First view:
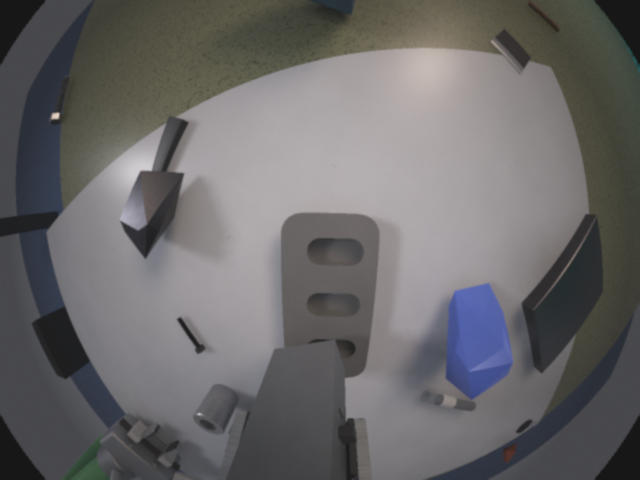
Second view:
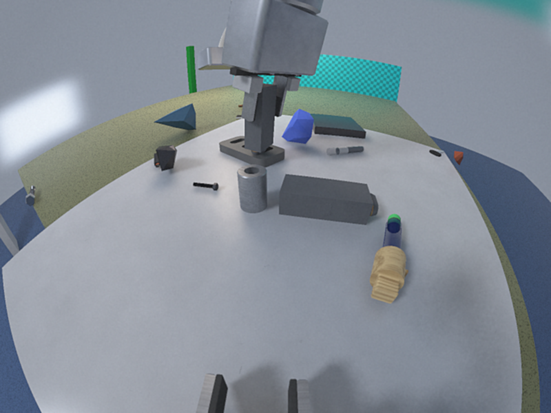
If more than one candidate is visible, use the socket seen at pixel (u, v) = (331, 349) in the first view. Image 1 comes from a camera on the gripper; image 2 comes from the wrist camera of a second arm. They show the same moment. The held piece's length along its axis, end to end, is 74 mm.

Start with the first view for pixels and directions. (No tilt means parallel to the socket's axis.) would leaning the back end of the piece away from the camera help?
no
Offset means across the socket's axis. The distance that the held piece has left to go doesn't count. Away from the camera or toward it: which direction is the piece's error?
Away from the camera.
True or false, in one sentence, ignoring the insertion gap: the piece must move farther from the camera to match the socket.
False, it must not move farther from the camera.
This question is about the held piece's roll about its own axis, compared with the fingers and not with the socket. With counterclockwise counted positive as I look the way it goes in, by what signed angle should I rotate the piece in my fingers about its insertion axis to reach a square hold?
-16.4°
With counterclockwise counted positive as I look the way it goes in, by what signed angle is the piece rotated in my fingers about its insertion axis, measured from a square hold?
16.4°
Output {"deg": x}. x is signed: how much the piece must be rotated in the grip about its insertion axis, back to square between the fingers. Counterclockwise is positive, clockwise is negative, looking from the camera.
{"deg": -16.4}
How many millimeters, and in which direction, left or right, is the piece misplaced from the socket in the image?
9.5 mm, left
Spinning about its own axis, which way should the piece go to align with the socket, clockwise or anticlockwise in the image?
It should go clockwise.
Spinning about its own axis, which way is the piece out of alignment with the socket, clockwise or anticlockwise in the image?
It's out anticlockwise.
